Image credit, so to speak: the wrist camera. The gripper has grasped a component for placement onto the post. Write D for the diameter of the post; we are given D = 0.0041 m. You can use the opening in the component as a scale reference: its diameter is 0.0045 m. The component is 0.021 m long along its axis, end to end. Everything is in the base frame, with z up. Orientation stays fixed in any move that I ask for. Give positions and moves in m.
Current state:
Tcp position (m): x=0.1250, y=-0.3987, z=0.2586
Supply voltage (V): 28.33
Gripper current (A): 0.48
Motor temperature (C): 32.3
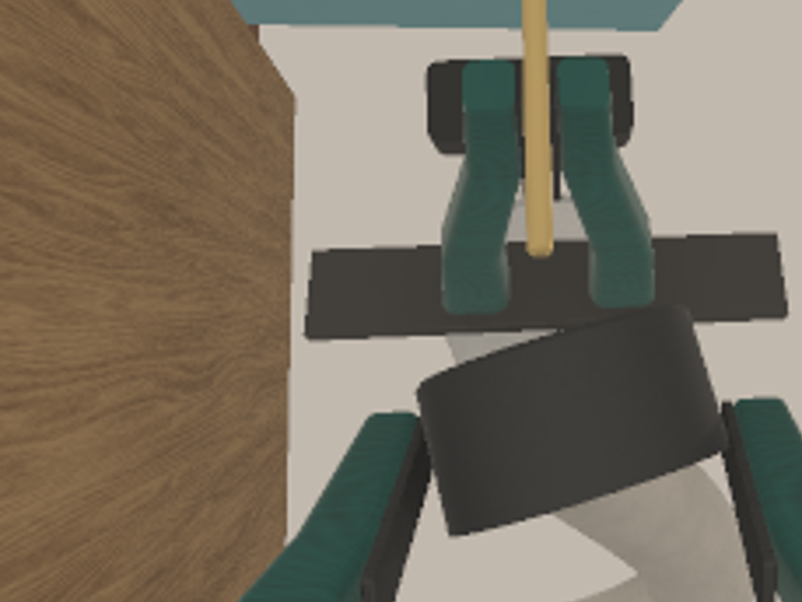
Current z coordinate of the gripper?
0.2586
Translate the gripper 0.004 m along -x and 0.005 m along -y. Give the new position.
x=0.1210, y=-0.4037, z=0.2586
